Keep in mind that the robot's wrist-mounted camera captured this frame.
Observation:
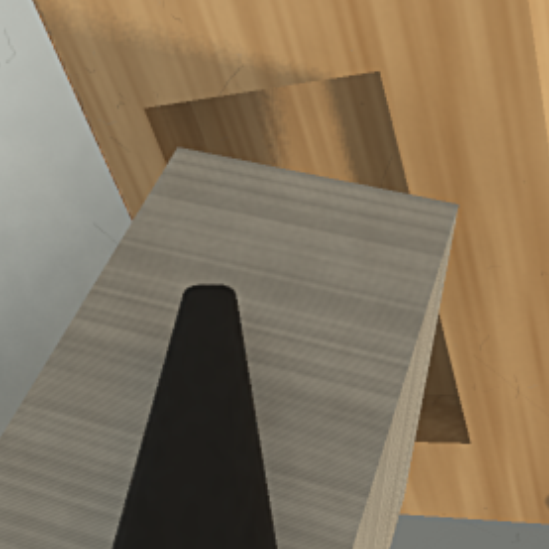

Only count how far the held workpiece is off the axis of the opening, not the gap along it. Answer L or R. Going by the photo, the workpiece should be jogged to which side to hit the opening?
L

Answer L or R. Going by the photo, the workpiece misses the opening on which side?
R

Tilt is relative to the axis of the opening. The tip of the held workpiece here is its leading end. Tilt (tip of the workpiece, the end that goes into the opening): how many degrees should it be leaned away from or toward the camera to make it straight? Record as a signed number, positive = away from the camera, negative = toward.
7°

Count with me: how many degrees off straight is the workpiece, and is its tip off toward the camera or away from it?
7 degrees, toward the camera.

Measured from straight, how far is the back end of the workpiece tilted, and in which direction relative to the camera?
7°, away from the camera

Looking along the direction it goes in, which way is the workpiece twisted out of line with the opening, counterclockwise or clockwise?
It's twisted 20° clockwise out of line.

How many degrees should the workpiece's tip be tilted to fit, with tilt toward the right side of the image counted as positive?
3°

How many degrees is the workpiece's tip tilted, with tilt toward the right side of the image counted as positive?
-3°

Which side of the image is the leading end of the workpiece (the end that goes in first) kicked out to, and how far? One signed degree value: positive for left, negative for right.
3°
